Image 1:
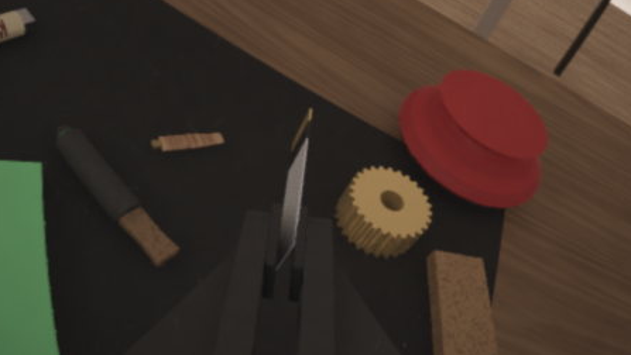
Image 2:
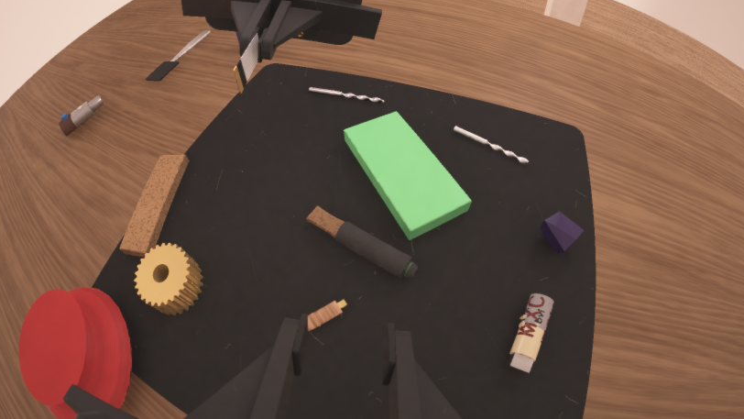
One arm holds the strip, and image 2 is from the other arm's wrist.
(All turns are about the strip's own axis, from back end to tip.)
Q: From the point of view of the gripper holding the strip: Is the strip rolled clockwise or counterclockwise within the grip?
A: Clockwise
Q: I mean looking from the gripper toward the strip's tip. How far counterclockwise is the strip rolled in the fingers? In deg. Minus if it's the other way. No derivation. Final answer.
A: -15
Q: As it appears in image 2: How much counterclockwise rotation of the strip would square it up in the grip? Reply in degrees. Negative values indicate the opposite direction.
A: -15
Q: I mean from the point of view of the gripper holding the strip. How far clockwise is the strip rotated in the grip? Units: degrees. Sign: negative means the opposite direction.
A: 15
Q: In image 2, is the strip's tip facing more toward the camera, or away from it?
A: Toward
